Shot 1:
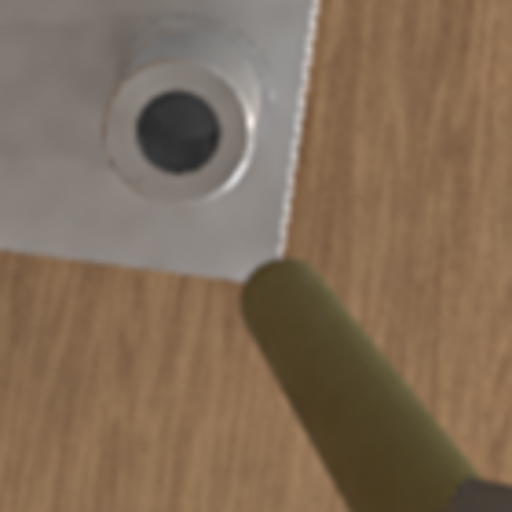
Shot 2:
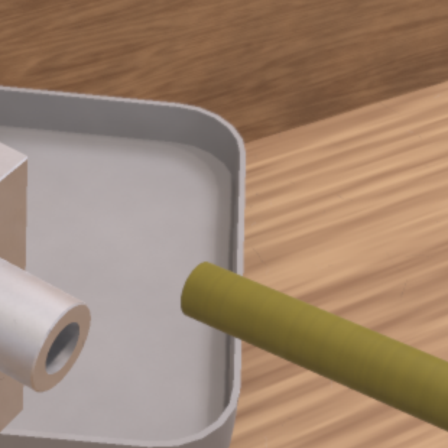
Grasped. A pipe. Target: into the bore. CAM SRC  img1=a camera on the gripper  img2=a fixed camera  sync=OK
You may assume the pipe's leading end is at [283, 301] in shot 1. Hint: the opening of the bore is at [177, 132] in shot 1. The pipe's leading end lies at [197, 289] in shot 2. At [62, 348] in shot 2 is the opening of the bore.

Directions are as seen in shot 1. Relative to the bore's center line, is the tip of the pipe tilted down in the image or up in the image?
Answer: Down
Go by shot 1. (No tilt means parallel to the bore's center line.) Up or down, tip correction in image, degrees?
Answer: Up 2.5°
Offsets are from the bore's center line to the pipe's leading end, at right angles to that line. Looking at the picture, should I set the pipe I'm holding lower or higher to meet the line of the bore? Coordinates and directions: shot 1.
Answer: higher
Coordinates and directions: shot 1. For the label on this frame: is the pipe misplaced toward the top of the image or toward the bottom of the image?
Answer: Bottom
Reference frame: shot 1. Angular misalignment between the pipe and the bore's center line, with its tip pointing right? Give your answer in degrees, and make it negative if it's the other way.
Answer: -9.9
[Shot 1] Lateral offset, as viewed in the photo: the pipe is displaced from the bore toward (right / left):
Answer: Right
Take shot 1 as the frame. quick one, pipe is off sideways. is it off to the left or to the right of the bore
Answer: to the right
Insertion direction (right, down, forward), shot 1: [-0.05, -0.21, 0.98]
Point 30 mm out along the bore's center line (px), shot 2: [186, 416]
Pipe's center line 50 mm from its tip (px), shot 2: [420, 384]
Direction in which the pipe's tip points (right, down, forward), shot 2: [-0.81, -0.30, 0.50]
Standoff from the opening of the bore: 21 mm
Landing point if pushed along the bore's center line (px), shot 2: [111, 244]
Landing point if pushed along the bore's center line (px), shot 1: [287, 260]
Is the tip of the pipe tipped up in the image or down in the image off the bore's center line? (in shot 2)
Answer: Down
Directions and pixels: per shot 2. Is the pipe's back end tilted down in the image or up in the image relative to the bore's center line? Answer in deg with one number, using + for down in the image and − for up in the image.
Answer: -2.9
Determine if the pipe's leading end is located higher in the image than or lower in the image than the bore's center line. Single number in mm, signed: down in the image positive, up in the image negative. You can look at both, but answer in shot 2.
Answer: -23
